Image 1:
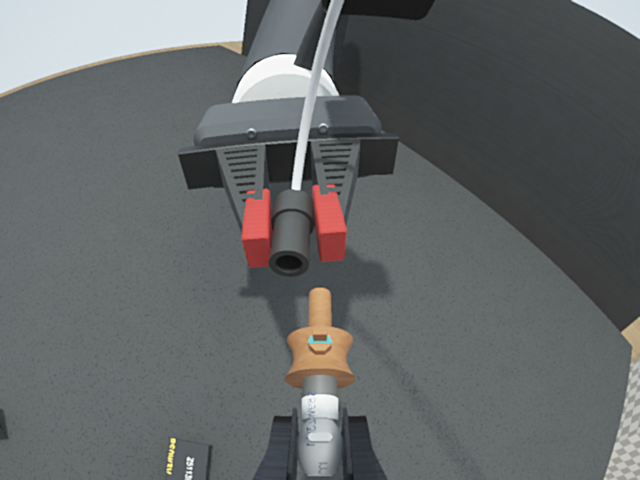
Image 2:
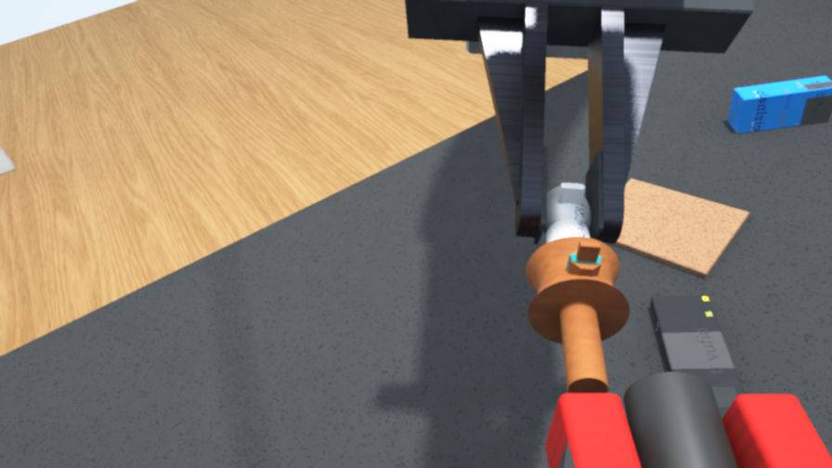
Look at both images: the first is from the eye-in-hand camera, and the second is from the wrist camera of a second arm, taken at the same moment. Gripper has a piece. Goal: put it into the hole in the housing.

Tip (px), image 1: [319, 293]
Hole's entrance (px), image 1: [288, 264]
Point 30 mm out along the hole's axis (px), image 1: [282, 347]
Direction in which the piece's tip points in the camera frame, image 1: [0.00, -0.71, 0.70]
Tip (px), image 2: [587, 389]
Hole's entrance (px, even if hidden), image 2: [667, 397]
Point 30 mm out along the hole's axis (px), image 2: [635, 269]
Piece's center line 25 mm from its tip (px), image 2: [574, 289]
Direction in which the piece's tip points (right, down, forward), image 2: [-0.11, 0.65, -0.75]
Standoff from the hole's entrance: 6.0 mm
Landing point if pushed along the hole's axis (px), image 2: [591, 419]
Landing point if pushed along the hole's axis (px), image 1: [319, 279]
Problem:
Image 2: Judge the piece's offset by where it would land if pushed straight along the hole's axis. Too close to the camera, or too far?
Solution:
Too far.
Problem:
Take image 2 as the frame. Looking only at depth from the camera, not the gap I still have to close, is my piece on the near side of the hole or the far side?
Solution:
It's on the far side.
